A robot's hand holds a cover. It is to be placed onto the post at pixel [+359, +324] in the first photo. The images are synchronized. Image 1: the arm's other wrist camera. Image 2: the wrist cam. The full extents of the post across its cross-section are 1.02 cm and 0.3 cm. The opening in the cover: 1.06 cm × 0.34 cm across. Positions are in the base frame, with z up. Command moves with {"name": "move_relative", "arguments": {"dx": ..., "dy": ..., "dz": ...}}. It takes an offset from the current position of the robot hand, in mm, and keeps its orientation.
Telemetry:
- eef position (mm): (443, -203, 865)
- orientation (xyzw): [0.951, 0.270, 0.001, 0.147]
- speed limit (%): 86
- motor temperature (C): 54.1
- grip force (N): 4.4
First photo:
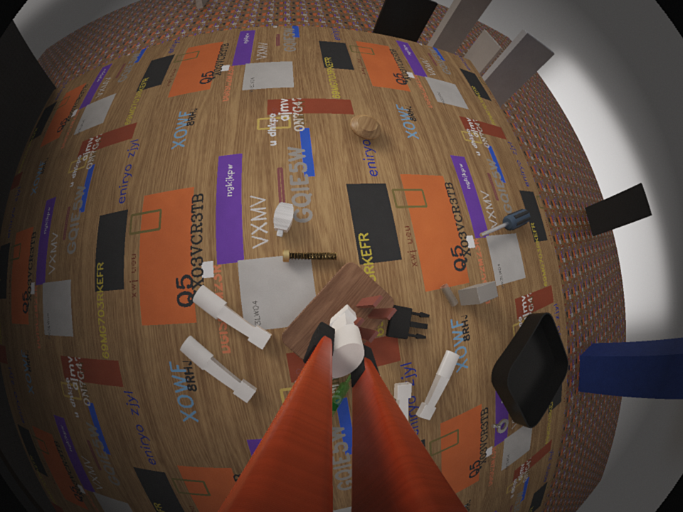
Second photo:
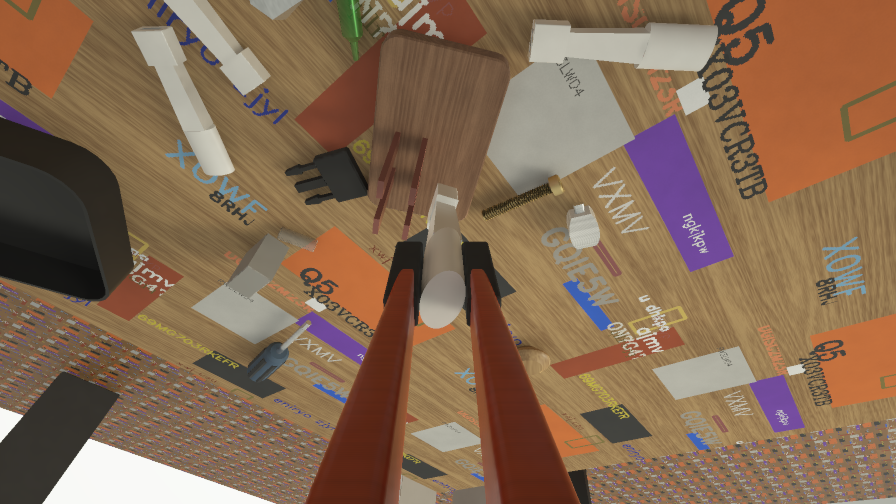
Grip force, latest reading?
4.4 N

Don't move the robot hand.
{"name": "move_relative", "arguments": {"dx": 0, "dy": 0, "dz": 0}}
